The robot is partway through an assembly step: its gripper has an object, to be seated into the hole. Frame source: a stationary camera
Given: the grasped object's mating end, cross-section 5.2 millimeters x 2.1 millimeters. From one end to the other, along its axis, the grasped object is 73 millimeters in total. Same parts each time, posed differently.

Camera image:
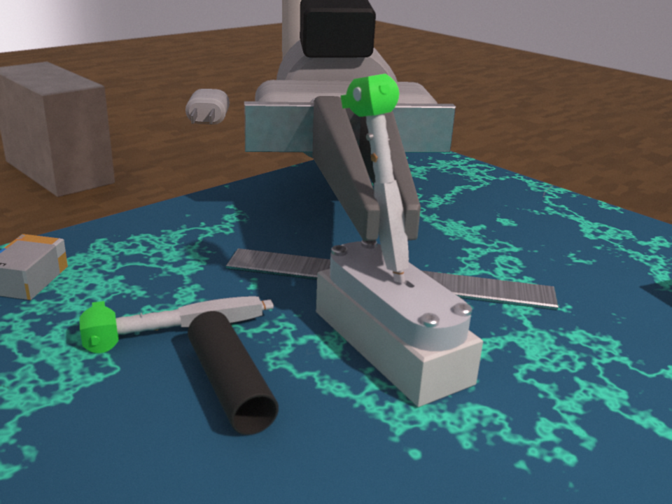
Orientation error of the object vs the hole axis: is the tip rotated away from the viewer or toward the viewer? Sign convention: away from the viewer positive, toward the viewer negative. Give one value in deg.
-12
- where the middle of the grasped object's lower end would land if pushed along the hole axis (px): x=399, y=283
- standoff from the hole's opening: 1 mm

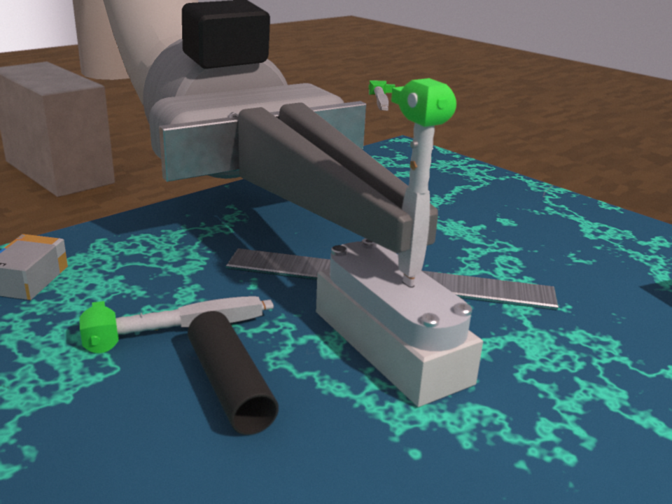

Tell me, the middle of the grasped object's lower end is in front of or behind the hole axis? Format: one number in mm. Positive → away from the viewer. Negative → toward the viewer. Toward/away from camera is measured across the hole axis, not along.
0

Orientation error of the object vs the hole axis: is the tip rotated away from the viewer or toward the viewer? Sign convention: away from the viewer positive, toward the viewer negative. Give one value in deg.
0
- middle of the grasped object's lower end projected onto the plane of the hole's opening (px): x=408, y=283
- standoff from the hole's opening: 0 mm

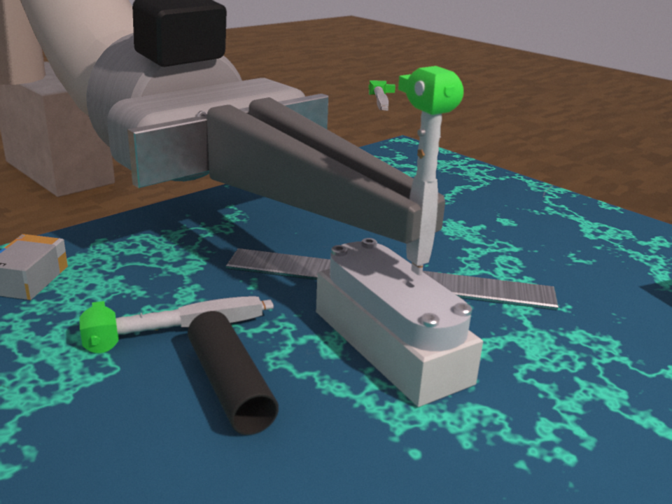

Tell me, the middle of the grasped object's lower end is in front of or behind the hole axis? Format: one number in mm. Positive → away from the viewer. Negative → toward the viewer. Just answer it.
2

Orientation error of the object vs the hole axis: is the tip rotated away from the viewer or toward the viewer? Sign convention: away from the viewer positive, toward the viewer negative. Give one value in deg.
1
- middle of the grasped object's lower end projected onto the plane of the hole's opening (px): x=415, y=281
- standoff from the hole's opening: 4 mm

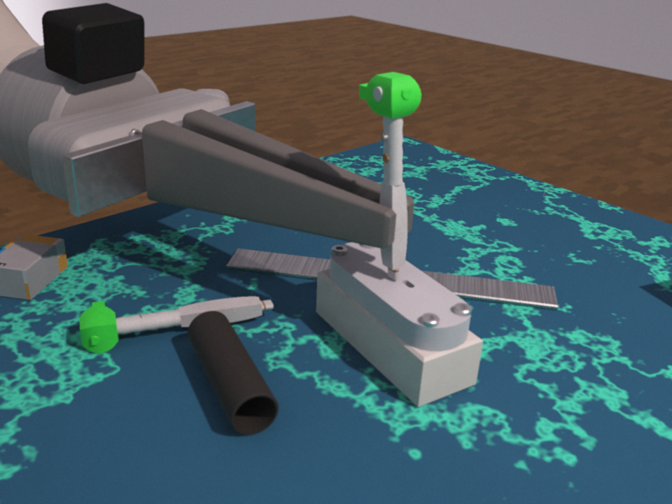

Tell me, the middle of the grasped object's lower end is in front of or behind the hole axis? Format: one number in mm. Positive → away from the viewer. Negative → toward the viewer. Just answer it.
2

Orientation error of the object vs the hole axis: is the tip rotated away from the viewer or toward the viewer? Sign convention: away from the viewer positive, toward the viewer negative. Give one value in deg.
-1
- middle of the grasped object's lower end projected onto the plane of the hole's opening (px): x=393, y=279
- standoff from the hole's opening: 1 mm

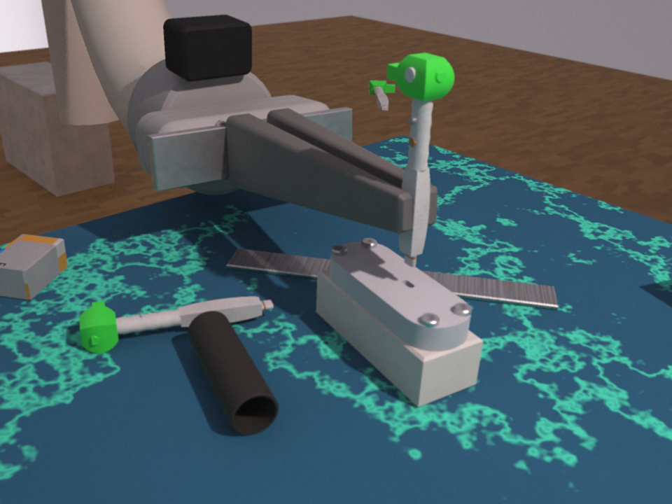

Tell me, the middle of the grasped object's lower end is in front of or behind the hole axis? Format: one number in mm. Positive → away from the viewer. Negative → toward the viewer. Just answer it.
0

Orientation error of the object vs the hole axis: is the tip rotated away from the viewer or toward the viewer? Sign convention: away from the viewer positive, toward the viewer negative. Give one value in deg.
0
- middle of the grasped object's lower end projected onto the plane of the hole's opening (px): x=407, y=284
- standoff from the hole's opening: 8 mm

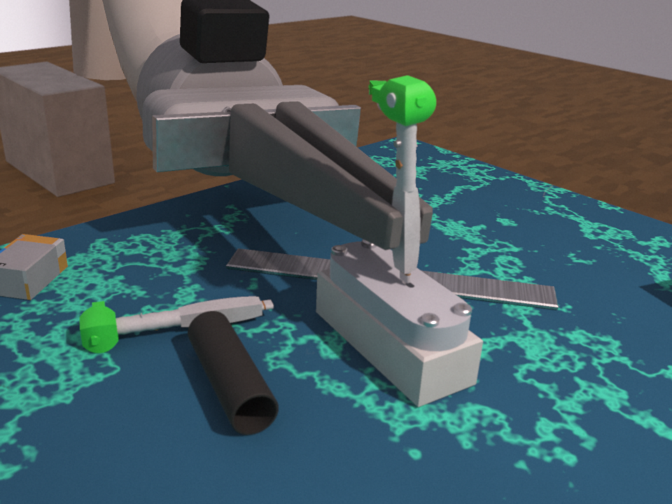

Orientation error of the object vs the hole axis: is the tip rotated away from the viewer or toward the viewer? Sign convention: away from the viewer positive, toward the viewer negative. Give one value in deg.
4
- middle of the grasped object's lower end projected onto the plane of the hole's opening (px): x=404, y=283
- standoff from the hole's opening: 2 mm

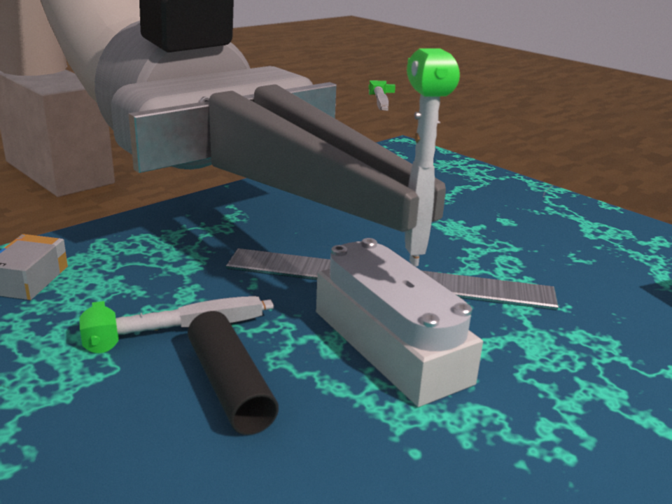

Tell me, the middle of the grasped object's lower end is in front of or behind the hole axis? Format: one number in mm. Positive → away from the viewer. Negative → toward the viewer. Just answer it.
-3

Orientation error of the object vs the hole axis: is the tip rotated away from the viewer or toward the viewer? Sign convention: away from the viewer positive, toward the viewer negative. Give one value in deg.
-1
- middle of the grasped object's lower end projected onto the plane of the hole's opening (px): x=411, y=288
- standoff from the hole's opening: 10 mm

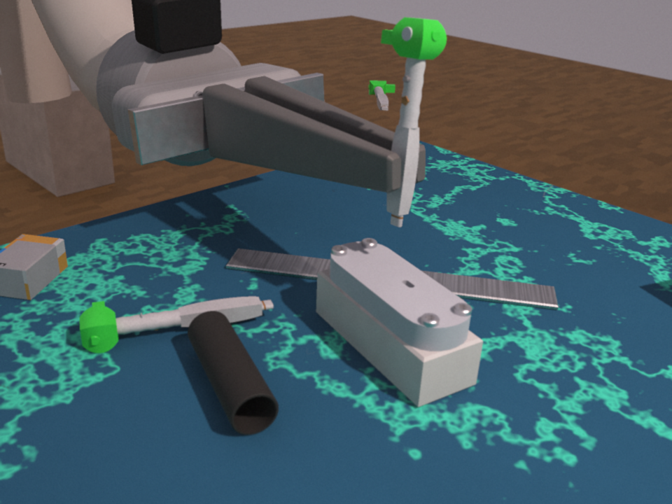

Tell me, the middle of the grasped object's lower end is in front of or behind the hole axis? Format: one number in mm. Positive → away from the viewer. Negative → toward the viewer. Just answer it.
14

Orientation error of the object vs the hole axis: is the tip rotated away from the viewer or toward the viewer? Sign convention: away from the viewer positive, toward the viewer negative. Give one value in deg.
-8
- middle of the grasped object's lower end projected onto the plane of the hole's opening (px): x=392, y=263
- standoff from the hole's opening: 16 mm
